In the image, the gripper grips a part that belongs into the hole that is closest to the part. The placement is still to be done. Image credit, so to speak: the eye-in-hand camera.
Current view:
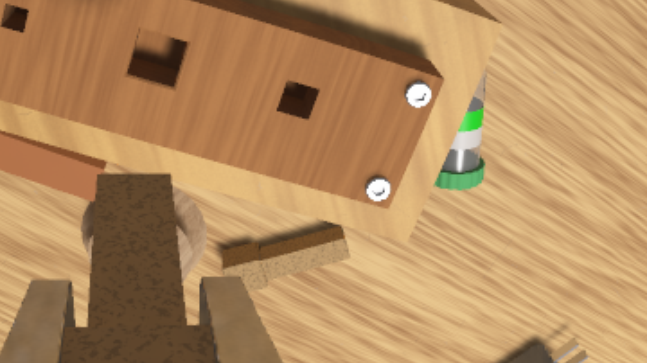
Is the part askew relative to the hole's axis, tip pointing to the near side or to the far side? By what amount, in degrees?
0.1° to the near side
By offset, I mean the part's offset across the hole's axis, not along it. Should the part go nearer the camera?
Yes
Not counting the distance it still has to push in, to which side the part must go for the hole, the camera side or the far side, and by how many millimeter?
To the camera side, 1.8 mm.
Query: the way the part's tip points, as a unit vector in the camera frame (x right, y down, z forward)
[-0.10, -0.40, 0.91]
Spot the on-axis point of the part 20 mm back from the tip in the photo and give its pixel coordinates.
(135, 273)
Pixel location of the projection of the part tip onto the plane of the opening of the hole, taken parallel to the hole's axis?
(164, 67)
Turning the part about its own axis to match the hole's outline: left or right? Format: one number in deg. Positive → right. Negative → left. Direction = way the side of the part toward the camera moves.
15.1
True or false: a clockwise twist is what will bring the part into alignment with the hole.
True
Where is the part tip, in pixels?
(134, 203)
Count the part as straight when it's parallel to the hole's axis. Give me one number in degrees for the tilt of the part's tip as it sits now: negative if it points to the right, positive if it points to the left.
+6.5°
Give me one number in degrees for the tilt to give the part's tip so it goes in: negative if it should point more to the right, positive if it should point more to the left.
-6.5°
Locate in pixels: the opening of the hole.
(156, 58)
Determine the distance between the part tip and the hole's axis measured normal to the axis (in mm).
2.9
